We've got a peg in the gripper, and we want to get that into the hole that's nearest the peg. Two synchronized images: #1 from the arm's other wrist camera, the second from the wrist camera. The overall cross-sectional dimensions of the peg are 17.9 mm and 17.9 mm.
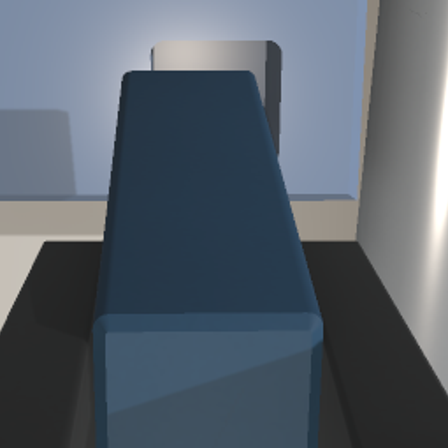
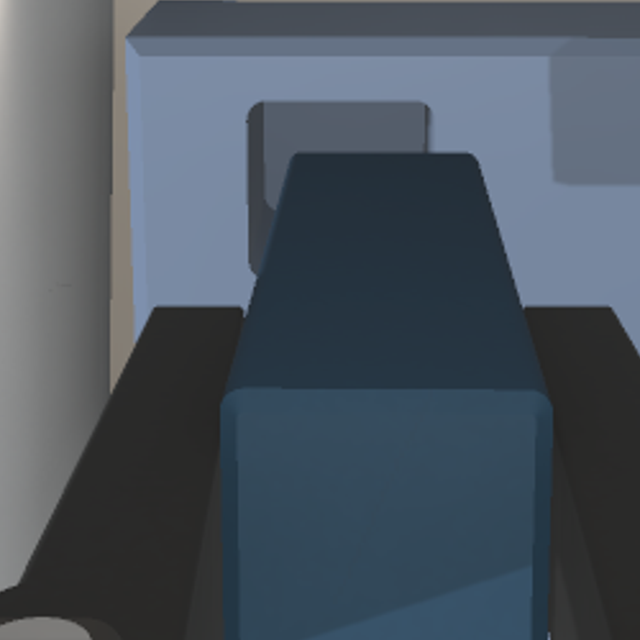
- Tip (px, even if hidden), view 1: (188, 131)
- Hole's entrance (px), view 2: (340, 192)
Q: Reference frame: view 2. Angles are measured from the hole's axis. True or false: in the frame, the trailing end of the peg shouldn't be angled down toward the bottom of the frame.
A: False
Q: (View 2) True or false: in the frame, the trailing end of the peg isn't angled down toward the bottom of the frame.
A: True
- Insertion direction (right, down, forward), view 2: [0.01, -0.24, 0.97]
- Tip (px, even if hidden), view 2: (383, 242)
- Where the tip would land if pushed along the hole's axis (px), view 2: (382, 198)
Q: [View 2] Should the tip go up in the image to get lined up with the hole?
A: Yes
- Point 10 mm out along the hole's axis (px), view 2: (338, 217)
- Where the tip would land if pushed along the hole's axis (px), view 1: (186, 99)
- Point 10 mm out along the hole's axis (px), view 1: (218, 123)
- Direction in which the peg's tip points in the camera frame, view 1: [-0.02, -0.34, 0.94]
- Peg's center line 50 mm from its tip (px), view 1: (200, 306)
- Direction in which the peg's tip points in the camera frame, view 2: [0.02, -0.20, 0.98]
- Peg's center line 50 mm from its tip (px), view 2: (384, 428)
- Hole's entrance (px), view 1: (215, 104)
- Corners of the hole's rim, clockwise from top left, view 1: (150, 40), (282, 40), (278, 165), (151, 166)
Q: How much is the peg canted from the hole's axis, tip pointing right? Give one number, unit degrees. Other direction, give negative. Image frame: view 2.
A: 0
